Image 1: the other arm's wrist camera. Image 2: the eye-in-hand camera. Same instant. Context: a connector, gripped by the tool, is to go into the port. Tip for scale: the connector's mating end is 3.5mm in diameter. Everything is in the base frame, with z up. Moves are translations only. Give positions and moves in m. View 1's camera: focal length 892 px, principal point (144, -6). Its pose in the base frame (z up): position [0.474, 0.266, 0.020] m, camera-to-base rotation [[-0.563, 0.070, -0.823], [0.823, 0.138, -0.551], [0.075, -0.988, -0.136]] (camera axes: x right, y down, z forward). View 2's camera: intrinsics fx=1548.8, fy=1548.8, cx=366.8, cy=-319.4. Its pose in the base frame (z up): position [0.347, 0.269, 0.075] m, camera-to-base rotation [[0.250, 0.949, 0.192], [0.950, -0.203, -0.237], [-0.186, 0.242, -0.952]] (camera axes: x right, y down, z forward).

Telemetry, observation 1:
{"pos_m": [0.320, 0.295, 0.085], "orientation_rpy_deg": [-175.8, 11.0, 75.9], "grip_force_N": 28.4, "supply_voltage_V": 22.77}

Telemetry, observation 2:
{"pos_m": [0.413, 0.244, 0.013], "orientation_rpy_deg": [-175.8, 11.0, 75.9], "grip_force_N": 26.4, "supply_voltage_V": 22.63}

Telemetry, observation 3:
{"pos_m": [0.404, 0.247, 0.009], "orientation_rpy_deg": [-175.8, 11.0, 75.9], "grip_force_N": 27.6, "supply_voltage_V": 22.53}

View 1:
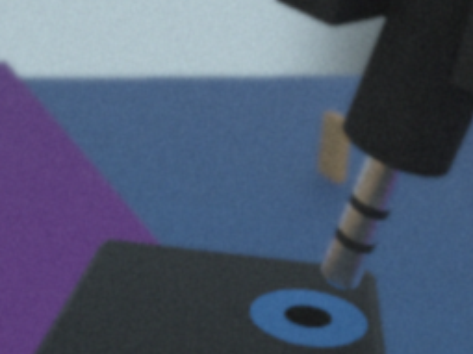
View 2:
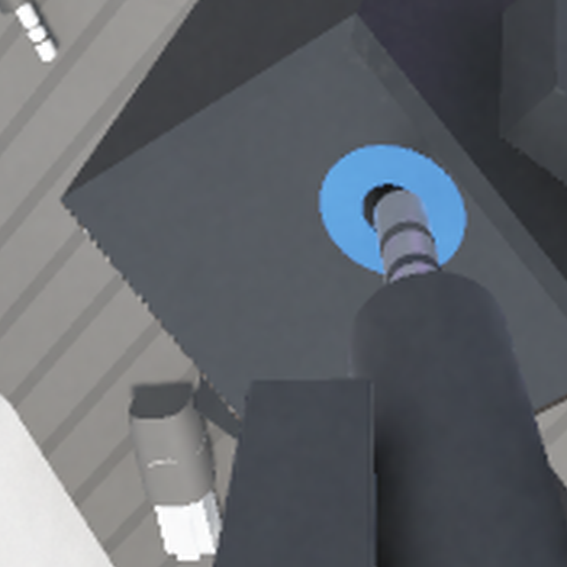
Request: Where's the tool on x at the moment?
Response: 0.404 m
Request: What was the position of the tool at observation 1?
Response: [0.320, 0.295, 0.085]
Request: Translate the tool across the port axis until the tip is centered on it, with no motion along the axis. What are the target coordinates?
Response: [0.406, 0.245, 0.009]
